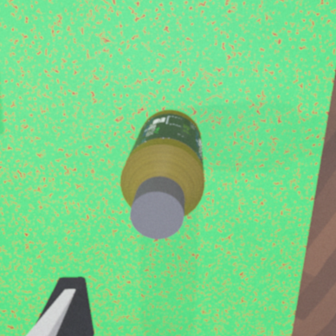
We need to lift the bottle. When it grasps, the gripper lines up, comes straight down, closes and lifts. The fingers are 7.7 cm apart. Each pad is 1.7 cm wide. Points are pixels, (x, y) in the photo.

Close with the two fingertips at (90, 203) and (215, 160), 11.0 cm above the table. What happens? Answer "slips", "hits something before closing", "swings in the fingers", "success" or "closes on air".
success
